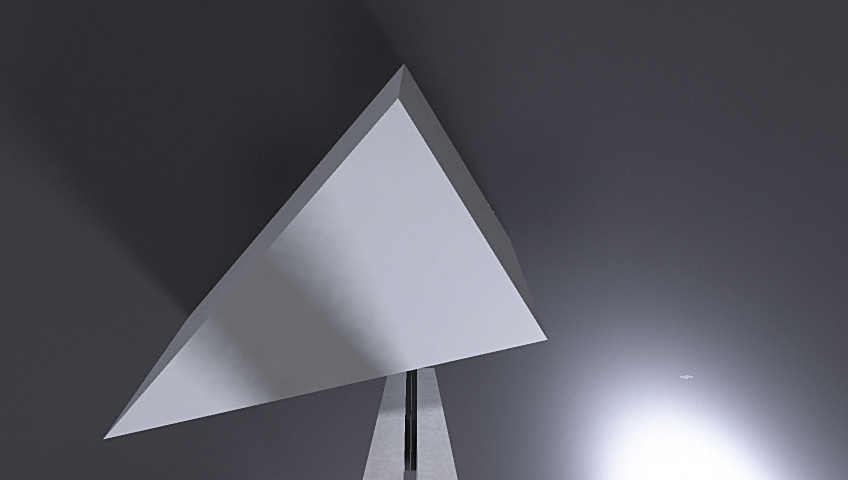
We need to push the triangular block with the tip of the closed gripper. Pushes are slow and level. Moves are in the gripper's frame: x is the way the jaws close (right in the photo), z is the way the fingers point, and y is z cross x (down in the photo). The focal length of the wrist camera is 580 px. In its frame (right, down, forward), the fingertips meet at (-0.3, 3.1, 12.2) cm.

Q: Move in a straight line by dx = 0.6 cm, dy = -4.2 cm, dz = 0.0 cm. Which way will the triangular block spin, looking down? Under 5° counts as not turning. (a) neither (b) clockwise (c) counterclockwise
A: c

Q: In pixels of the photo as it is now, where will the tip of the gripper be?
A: (448, 199)

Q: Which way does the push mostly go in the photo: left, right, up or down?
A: up

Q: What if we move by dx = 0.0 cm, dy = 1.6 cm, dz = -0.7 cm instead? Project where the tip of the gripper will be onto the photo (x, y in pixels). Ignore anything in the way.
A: (410, 473)

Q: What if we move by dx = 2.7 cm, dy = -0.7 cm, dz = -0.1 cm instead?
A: (544, 364)

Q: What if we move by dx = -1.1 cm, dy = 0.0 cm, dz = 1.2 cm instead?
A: (365, 356)

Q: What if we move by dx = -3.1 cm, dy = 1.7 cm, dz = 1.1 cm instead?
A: (281, 416)

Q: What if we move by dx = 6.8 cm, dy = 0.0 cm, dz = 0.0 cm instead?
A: (729, 391)
